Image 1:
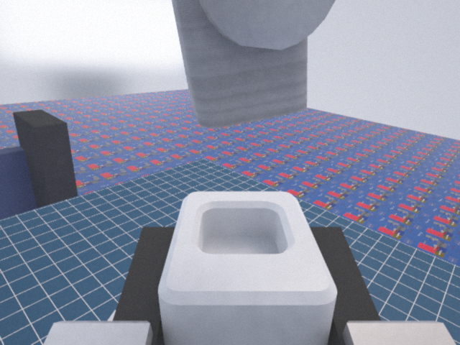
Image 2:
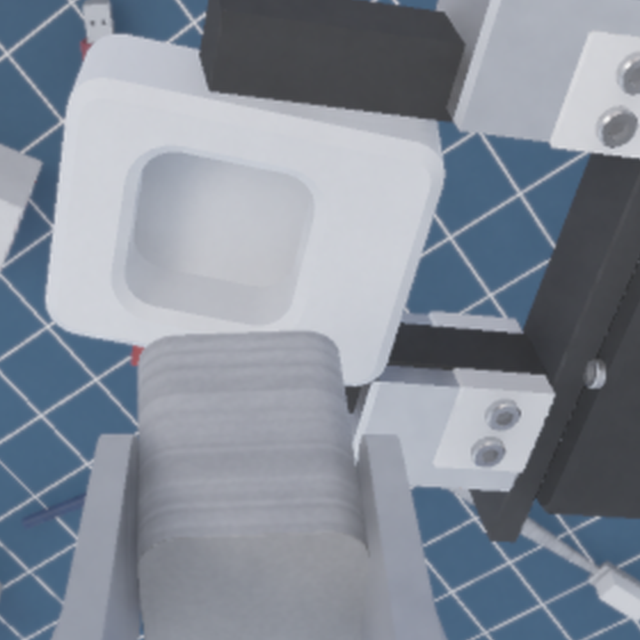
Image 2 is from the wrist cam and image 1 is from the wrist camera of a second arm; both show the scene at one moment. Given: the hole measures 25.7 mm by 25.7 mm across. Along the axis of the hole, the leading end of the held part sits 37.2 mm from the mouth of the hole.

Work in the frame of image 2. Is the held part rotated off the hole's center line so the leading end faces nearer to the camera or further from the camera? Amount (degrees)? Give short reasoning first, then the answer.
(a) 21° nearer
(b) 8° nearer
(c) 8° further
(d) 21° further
If it were straight, the held part would be seen about 36° from end-on
It's seen about 44° from end-on
Its back end leans 44 - 36 = 8° further from the camera, so its leading end points nearer to the camera
Answer: b

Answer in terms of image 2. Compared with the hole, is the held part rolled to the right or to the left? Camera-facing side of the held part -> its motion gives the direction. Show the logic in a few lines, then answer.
Across its leading end, its midline runs from [142, 409] to [337, 402]
Matched to the hole, that would run from [142, 395] to [334, 415]
So it's rolled about 11° to the left
Answer: Left

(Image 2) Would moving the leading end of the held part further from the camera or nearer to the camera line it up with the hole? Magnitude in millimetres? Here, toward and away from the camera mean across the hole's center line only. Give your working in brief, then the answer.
Image 2: leading end at [239, 406], hole at [216, 248]
Image 1: leading end at [244, 103], hole at [241, 223]
Let g be the gap along the axis, d the offset away from image 2's camera, and s the offset to the right in image 2
s ≈ 5.6 mm
In image 2 it looks 18.6 mm out along the axis: 0.49 g + 0.87 d - 0.03 s = 18.6
In image 1 it looks 28.4 mm out along the axis: 0.84 g - 0.07 d - 0.53 s = 28.4
Solving: g = 37.4 mm, d = 0.5 mm
Answer: Nearer, 0.5 mm

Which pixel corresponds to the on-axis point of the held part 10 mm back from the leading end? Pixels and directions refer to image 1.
[240, 60]

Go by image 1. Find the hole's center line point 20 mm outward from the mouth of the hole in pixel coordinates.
[242, 162]

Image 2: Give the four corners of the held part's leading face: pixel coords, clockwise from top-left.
[135, 335], [342, 327], [332, 469], [147, 476]

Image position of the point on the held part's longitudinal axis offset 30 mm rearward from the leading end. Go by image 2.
[253, 598]

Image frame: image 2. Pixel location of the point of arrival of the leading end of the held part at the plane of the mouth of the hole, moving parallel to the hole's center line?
[254, 257]

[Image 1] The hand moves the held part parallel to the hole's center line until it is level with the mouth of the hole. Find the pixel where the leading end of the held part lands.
[241, 234]

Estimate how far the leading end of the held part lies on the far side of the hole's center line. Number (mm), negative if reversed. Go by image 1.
-5.6

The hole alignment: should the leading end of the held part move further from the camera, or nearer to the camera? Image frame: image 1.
Further
